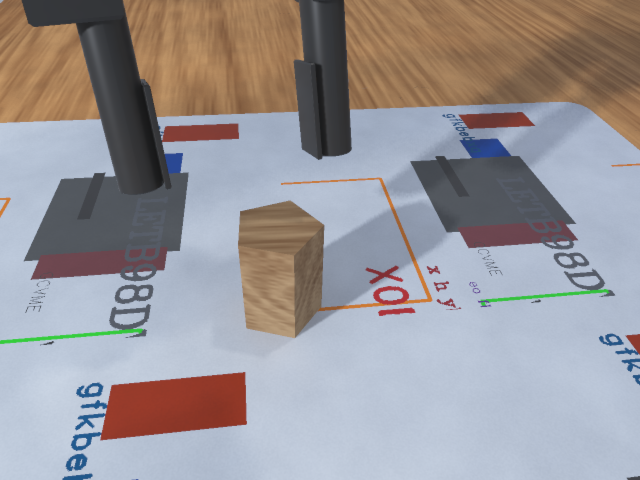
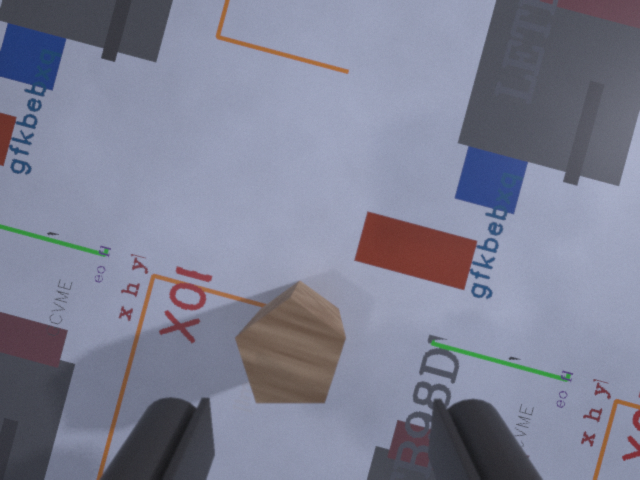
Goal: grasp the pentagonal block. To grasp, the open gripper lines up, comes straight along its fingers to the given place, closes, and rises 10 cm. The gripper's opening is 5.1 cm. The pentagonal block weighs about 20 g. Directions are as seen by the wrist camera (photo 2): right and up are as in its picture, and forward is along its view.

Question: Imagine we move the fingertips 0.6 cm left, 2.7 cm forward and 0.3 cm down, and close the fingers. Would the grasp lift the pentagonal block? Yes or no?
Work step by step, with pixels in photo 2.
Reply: Open fingertips: [220, 388] and [383, 388]
Their height above the table: 4.0 cm
Way in: clear.
The fingers overlap it by 0.5 cm from their tips.
Width at the pads: 2.6 cm
Once gripped, the pads press on it about 20° from head-on.
Weight: about 20 g
Center of mass: [295, 335]
The pads can hold that.
Answer: Yes
